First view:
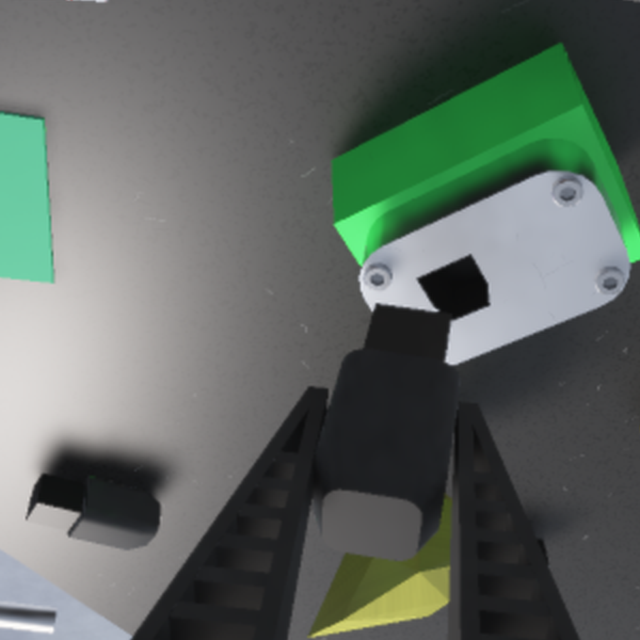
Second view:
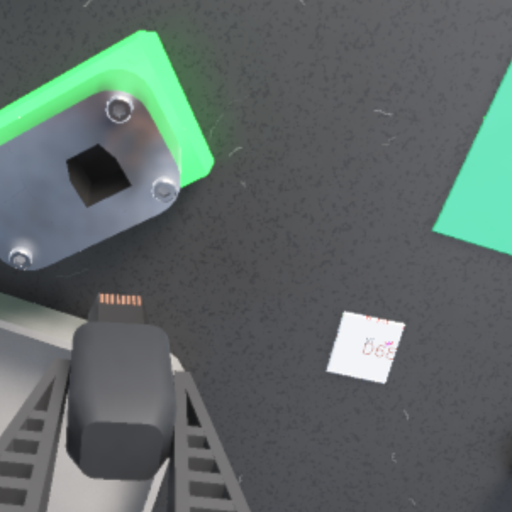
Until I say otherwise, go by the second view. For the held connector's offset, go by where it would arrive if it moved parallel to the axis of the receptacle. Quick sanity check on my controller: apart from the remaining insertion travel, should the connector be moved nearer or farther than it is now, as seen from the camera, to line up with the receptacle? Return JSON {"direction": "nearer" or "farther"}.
{"direction": "nearer"}
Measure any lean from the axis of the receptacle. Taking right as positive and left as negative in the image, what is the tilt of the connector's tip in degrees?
-4°
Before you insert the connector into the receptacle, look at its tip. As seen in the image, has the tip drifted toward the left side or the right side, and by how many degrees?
The left side, 4 degrees
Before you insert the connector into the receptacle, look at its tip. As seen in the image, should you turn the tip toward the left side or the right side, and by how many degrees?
The right side, 4 degrees
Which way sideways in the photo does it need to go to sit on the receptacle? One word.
left
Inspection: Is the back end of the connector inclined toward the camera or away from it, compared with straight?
The back end is inclined 4° toward the camera.
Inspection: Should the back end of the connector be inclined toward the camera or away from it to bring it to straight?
The back end should be inclined 4° away from the camera.
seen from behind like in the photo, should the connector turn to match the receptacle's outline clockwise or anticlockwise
anticlockwise
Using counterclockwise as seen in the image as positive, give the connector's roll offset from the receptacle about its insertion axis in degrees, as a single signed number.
-34
